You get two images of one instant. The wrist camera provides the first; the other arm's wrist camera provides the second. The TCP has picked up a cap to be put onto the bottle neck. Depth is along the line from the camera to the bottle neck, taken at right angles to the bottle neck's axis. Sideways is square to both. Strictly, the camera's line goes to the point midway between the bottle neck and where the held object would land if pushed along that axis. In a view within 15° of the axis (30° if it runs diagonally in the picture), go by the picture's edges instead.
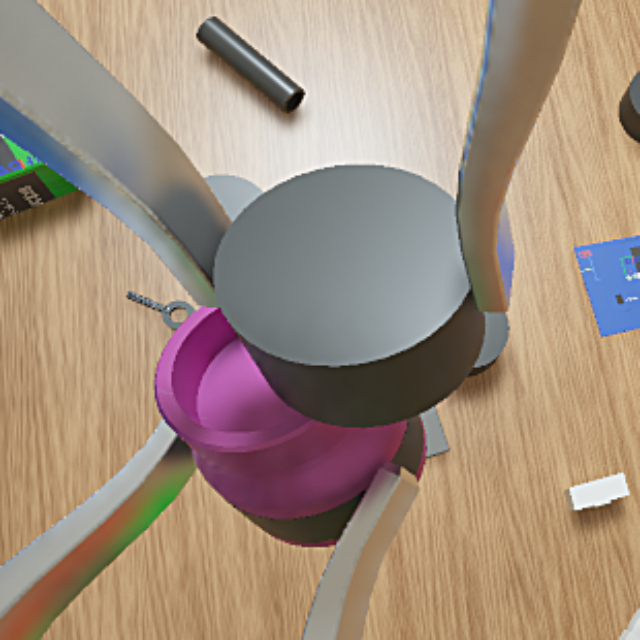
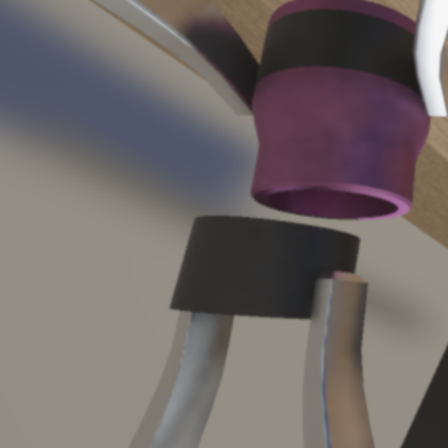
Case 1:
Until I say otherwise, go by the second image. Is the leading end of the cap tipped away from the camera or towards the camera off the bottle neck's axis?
towards
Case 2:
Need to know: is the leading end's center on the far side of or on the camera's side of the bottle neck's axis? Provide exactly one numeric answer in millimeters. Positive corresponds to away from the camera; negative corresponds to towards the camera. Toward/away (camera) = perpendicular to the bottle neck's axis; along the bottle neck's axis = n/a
19.7
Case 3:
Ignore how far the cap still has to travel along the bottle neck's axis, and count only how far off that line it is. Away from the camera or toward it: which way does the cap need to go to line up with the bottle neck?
toward
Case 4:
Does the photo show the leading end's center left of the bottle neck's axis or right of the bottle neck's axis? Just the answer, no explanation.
left
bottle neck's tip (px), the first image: (257, 358)
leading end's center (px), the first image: (374, 328)
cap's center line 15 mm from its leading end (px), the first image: (357, 281)
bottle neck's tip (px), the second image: (334, 205)
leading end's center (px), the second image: (282, 230)
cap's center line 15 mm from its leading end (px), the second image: (270, 286)
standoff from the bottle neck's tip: 3.8 mm
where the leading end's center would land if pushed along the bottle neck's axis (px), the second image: (284, 216)
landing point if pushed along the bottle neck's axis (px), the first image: (379, 339)
